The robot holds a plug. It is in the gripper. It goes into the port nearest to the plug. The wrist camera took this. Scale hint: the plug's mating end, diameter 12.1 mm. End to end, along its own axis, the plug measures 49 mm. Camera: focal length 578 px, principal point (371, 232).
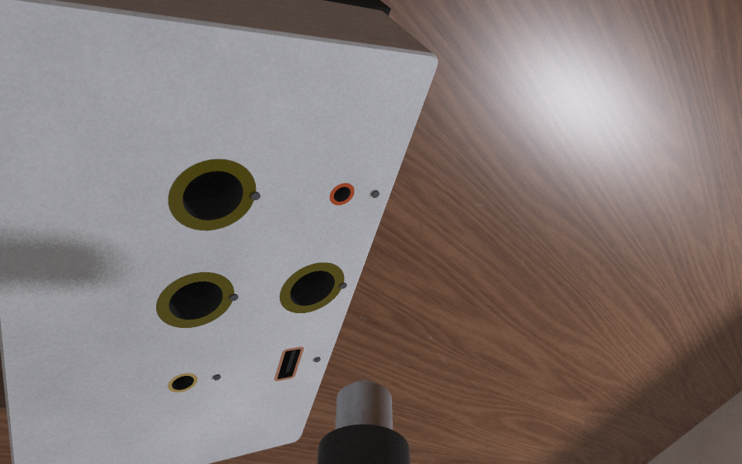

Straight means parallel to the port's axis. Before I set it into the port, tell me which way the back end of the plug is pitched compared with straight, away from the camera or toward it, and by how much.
Toward the camera by 10°
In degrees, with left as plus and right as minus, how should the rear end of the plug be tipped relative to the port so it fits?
-23°
